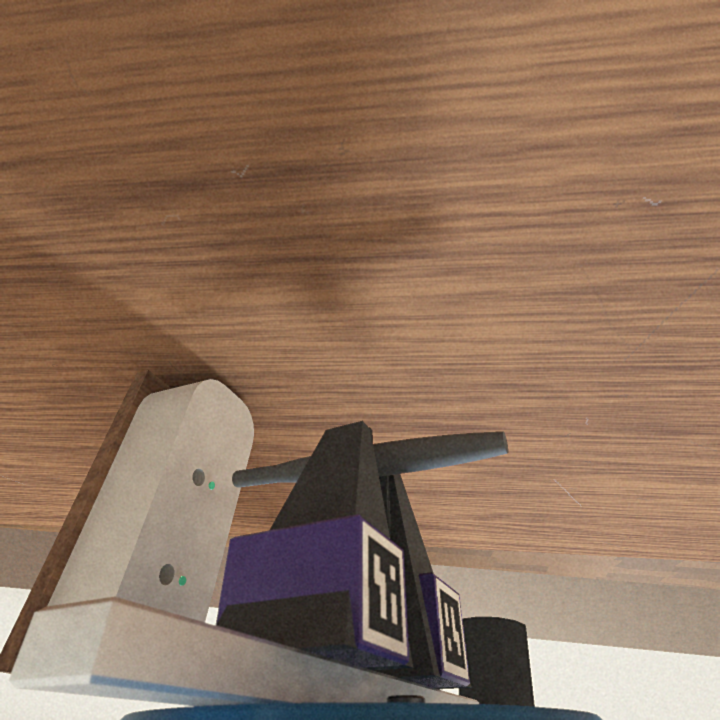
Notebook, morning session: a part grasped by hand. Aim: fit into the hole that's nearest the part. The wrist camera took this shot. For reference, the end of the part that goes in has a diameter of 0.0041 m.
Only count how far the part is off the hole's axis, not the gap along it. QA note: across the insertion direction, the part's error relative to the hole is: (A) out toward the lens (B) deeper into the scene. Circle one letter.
A

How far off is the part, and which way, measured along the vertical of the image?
1.8 mm toward the bottom

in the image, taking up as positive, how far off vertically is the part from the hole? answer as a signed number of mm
-1.8 mm

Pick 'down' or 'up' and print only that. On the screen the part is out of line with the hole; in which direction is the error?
down
